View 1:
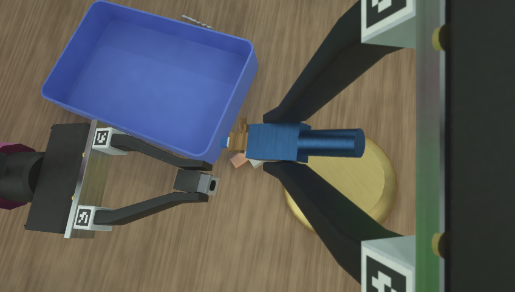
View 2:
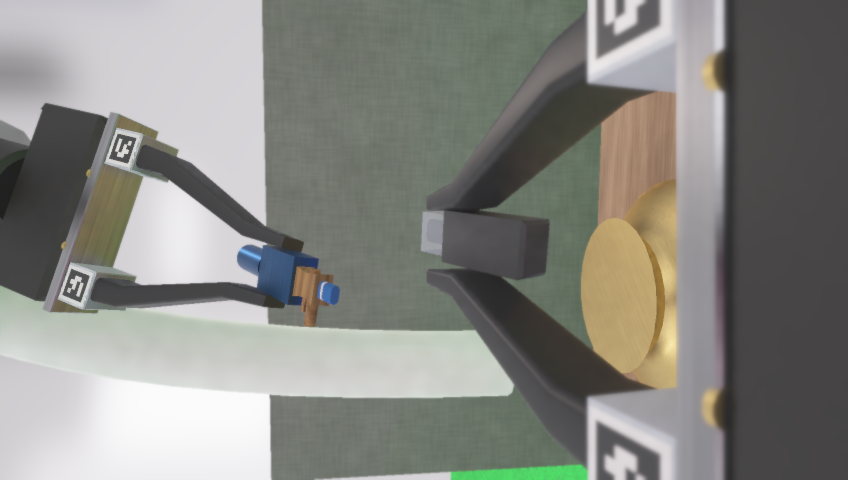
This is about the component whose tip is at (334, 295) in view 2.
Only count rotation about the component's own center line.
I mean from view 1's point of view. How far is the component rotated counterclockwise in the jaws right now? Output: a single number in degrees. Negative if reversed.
-9.7

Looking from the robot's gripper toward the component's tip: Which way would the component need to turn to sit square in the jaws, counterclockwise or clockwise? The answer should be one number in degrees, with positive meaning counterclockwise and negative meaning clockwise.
9.7

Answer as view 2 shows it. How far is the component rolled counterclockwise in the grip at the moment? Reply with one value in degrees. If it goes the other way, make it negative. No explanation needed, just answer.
9.7
